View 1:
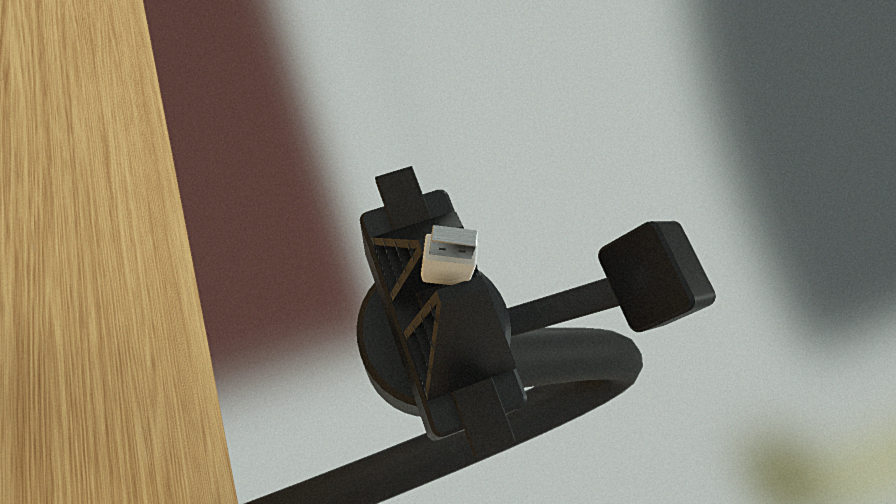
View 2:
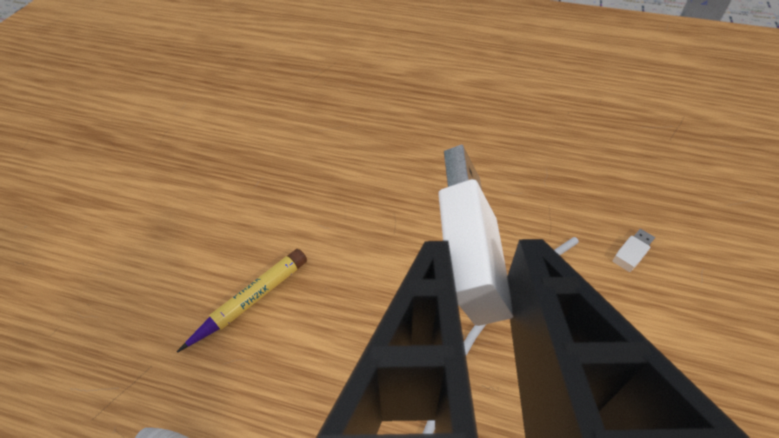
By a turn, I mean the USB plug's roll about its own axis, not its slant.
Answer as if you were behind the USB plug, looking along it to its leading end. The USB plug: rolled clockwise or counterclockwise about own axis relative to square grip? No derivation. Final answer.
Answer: Counterclockwise
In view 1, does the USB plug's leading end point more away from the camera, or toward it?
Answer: Toward
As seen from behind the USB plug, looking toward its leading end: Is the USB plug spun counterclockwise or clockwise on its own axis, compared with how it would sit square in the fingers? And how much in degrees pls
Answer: 26 deg counterclockwise
